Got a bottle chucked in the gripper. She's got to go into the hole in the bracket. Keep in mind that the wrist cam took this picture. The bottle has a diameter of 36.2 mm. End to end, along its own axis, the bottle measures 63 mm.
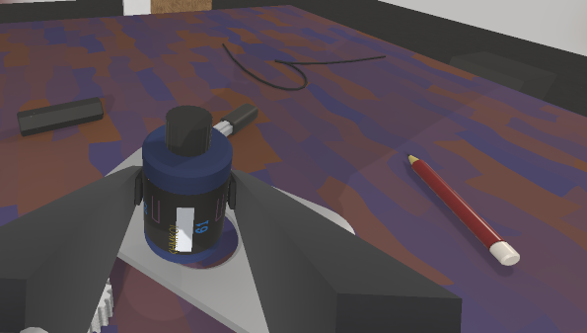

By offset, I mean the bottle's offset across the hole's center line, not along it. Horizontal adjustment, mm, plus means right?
7.7 mm

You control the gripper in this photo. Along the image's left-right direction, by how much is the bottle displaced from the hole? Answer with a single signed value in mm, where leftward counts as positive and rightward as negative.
+7.7 mm

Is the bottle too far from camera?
No

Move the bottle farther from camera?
Yes
